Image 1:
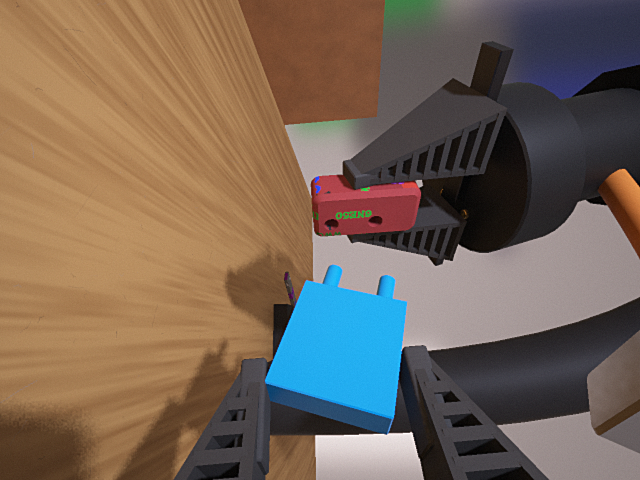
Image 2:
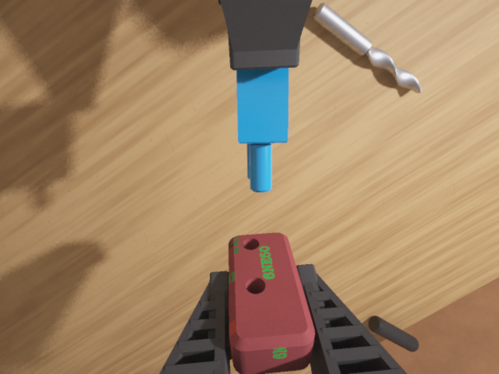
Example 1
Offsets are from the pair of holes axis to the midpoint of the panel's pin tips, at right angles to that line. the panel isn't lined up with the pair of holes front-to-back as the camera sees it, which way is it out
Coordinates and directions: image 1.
forward, toward the camera

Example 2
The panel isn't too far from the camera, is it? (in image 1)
No, it isn't.

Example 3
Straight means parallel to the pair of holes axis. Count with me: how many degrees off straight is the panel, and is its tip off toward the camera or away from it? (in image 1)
7 degrees, away from the camera.

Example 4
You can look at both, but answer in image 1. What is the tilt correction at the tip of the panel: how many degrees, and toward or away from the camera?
7° toward the camera

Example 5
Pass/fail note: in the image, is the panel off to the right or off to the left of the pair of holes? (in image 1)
Off to the left

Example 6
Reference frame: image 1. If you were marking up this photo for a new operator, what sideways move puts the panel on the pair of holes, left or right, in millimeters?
Right, 1 mm

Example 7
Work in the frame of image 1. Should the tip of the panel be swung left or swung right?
It should be swung left.

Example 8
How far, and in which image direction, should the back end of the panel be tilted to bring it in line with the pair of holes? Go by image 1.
19° to the right

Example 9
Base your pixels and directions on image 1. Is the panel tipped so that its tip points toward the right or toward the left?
Its tip points toward the right.
